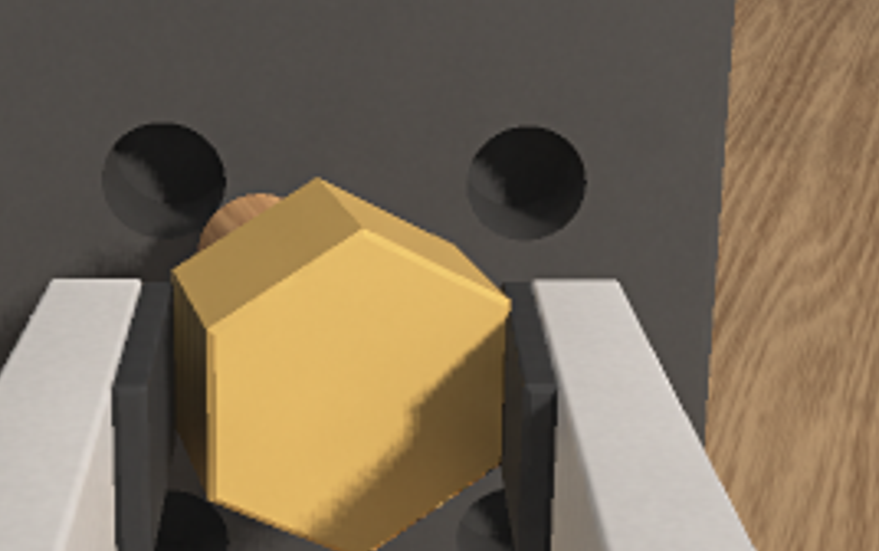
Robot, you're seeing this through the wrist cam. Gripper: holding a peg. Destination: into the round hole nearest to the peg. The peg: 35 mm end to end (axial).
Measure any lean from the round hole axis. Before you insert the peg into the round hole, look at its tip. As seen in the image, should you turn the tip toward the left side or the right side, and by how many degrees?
The right side, 14.6 degrees
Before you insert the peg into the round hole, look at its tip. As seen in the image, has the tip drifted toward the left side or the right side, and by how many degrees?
The left side, 14.6 degrees
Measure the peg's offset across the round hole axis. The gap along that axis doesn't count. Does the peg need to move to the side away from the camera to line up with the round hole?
No
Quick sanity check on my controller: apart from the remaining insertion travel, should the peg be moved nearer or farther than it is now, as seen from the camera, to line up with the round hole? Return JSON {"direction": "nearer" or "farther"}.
{"direction": "nearer"}
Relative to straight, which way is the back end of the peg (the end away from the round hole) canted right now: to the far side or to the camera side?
Camera side
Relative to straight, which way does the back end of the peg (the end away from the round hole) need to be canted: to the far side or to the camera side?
Far side
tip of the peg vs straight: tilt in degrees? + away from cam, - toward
+4.4°
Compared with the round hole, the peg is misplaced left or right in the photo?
Right
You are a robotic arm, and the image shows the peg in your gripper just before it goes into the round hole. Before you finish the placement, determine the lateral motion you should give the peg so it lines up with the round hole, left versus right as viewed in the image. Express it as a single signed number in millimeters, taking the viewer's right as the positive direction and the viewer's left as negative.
-8.9 mm
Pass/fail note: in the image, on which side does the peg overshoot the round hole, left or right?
Right
